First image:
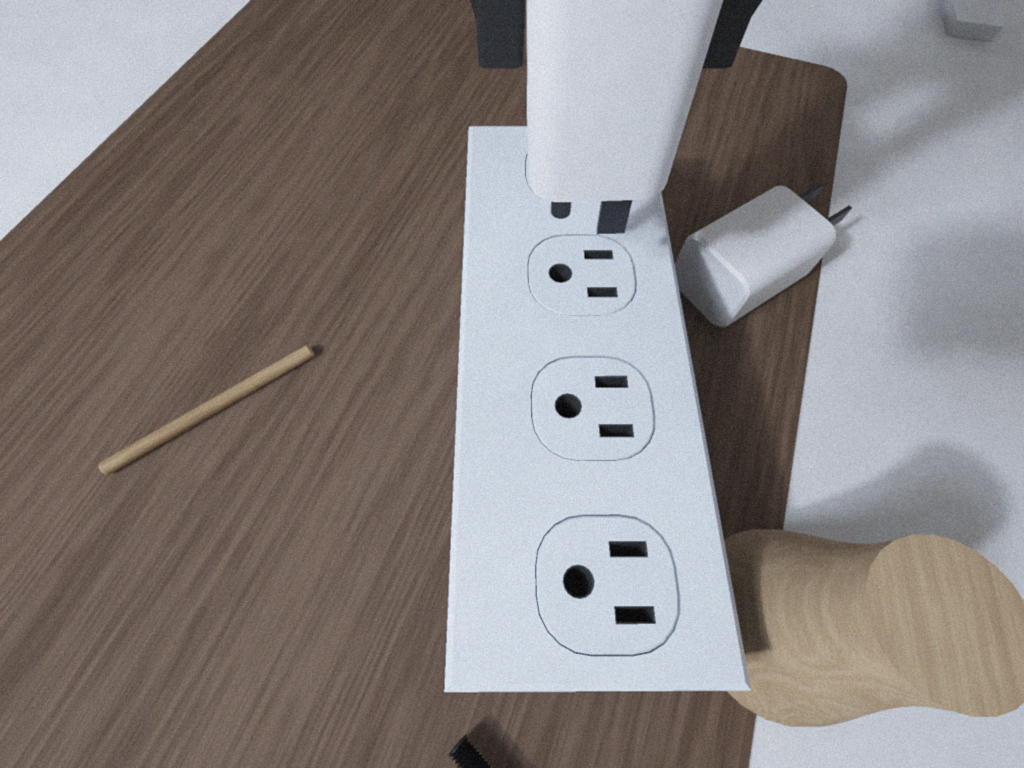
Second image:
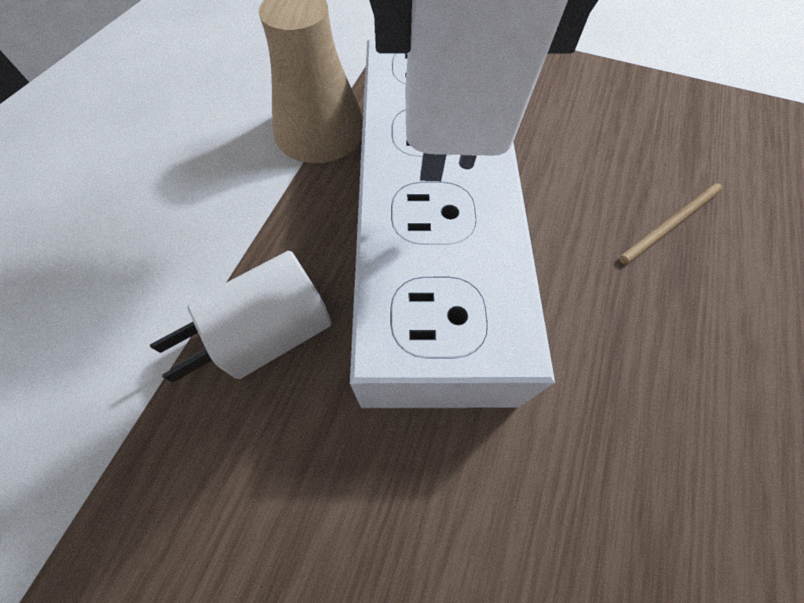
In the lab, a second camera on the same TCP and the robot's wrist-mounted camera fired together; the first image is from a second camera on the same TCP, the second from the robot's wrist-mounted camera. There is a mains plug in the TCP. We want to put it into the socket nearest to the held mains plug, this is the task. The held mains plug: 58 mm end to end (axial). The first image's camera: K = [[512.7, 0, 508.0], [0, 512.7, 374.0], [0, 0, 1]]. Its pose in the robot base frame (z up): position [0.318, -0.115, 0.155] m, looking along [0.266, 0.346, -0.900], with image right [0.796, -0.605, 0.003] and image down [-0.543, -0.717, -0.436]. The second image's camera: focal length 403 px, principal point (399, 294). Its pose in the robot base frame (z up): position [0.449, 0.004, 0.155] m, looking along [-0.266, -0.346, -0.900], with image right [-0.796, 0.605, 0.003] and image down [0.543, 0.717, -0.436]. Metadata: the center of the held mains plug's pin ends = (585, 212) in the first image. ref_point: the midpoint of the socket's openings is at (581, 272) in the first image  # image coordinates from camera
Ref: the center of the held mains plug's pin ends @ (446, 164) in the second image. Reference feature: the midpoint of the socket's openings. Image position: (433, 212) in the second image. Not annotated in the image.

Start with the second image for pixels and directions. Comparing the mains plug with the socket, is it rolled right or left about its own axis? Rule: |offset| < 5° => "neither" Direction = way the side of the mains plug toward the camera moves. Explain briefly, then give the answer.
Across its tip, its midline runs from (419, 163) to (473, 165)
Matched to the socket, that would run from (419, 163) to (473, 165)
So it's rolled about 0°
So: neither

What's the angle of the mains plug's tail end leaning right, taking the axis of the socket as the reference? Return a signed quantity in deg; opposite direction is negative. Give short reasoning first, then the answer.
Tip at (446, 164)
30 mm back along its center line: (466, 70)
If it were straight, that would be at (460, 70)
The difference has a component of 5.4 px right
At about 4.32 px/mm, that's 5.4 / 4.32 = 1.2 mm
Its tail end leans asin(1.2 / 30) = 2° that way, so its tip points left
So: 2
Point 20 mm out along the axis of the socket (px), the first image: (592, 221)
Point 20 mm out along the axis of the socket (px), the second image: (438, 171)
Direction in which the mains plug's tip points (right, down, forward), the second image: [-0.05, 0.44, 0.90]
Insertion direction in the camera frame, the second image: [0.00, 0.44, 0.90]
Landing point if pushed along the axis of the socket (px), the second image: (439, 212)
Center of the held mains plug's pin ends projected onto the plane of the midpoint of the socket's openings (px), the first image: (574, 272)
